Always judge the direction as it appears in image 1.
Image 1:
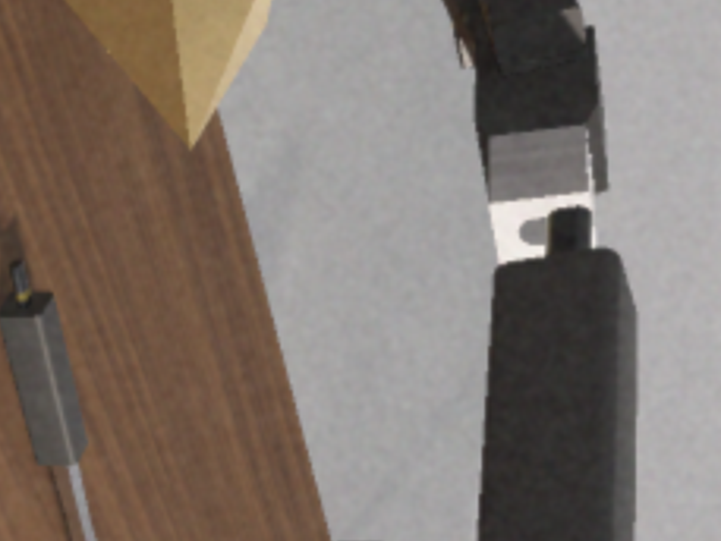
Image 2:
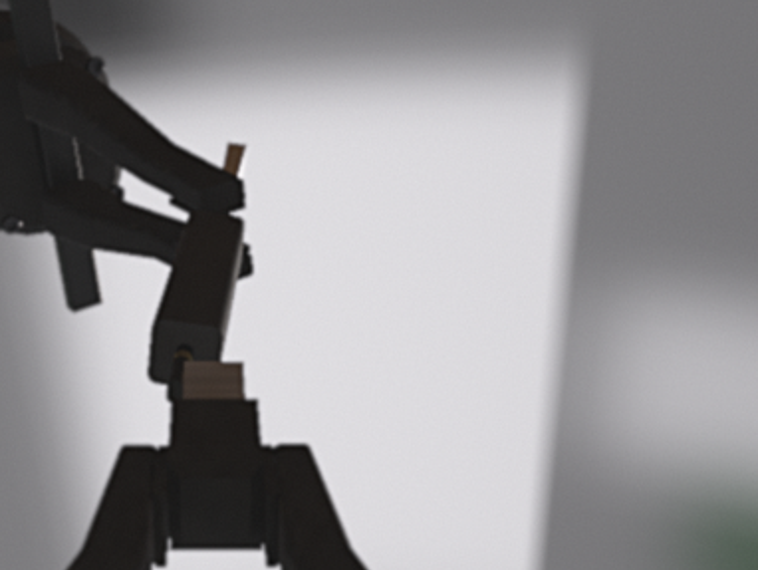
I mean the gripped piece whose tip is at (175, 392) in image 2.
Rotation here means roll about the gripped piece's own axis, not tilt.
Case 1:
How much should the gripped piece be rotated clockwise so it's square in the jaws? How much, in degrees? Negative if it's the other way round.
13
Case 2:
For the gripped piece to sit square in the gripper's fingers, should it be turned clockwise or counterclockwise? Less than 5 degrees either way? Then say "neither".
clockwise
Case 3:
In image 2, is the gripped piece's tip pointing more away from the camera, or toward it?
toward
